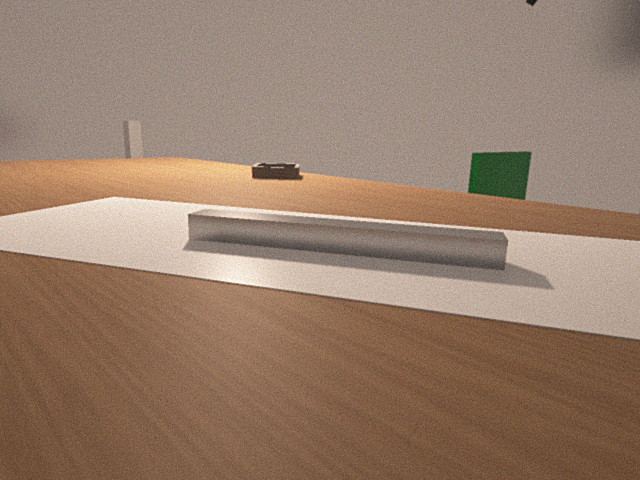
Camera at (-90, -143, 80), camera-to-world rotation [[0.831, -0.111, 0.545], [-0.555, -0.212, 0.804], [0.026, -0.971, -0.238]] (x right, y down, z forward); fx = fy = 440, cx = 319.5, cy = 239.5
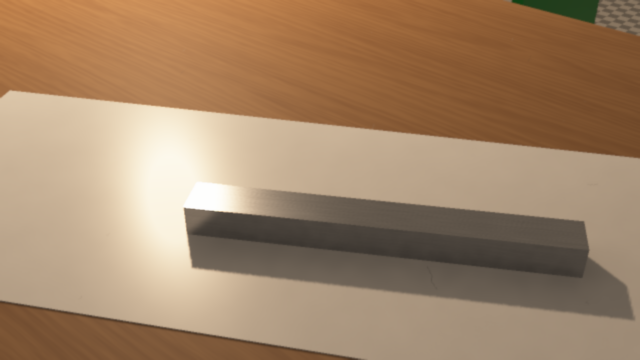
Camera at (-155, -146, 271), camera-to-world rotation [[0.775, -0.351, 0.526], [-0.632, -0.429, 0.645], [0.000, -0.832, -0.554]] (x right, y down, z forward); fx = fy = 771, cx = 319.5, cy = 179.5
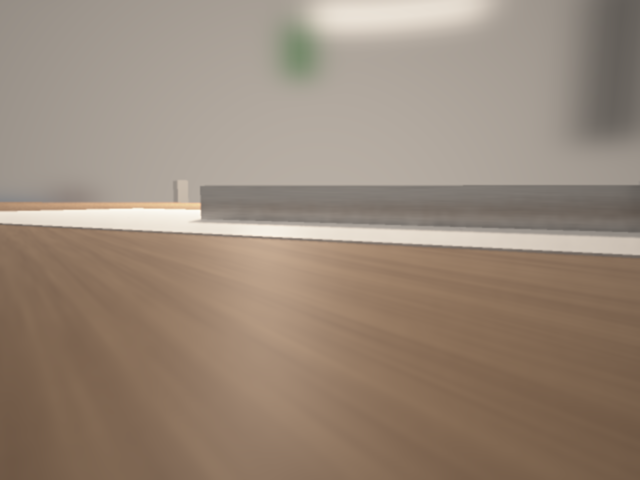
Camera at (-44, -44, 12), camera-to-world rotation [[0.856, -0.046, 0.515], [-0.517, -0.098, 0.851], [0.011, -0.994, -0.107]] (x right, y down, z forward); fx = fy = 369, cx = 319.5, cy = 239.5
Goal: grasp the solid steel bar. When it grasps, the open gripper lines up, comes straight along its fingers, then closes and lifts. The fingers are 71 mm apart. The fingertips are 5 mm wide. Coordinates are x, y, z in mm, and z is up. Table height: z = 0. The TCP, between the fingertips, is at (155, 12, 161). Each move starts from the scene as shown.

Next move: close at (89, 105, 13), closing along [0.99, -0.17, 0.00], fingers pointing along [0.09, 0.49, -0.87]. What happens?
It slips out of the fingers as they lift.

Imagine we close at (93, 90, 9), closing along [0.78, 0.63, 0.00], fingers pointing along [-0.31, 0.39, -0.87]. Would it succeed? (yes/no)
yes

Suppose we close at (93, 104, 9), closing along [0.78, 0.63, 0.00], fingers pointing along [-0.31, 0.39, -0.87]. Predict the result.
It's held firmly, and lifts cleanly.

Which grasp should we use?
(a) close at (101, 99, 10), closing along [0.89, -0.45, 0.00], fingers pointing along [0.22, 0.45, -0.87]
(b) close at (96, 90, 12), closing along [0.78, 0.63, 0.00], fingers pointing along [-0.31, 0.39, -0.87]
(b)

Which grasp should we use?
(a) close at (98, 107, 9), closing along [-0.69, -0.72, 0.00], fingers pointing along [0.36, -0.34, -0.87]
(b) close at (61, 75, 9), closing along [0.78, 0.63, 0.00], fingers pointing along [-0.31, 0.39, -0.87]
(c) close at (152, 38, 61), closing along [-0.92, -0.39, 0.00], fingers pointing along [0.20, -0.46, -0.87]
(a)
